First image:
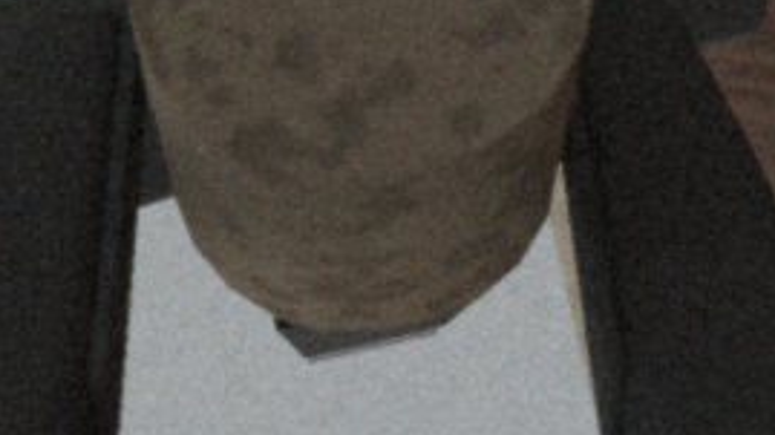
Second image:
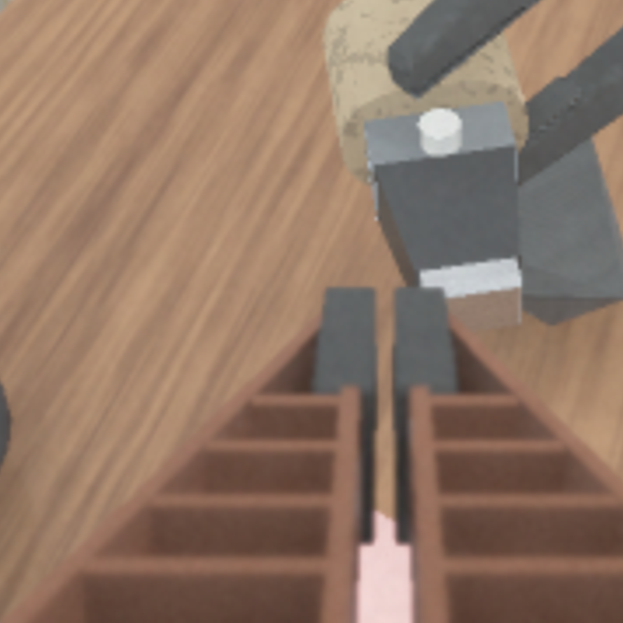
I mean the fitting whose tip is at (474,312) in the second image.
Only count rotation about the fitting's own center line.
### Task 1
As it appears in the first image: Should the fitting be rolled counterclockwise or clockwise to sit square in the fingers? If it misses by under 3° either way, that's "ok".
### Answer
Clockwise

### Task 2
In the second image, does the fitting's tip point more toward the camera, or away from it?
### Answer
Toward
